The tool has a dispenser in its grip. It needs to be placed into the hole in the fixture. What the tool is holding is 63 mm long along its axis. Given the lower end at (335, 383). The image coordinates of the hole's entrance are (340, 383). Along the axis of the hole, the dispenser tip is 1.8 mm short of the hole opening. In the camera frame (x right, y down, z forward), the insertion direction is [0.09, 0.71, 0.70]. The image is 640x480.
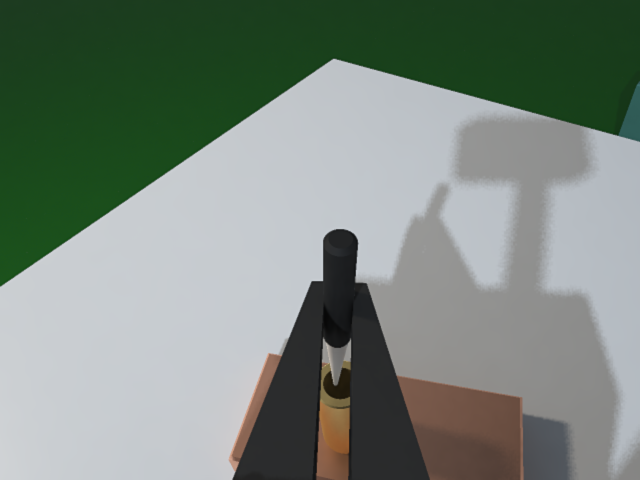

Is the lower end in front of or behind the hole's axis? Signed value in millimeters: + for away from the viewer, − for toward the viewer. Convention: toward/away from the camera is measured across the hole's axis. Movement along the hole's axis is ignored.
-1.0
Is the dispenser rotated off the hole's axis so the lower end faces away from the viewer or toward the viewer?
Away
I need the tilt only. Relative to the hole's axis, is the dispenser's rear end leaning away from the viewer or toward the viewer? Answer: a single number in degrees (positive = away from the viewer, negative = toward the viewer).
-7
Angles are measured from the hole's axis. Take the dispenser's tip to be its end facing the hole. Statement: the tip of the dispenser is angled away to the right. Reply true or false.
false
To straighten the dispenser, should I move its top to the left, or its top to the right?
Top to the left
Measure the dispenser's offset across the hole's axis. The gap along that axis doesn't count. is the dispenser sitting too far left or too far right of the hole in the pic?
too far left
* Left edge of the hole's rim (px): (323, 385)
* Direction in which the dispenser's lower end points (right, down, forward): [0.01, 0.63, 0.78]
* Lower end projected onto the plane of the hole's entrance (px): (336, 386)
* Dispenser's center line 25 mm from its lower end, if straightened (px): (328, 329)
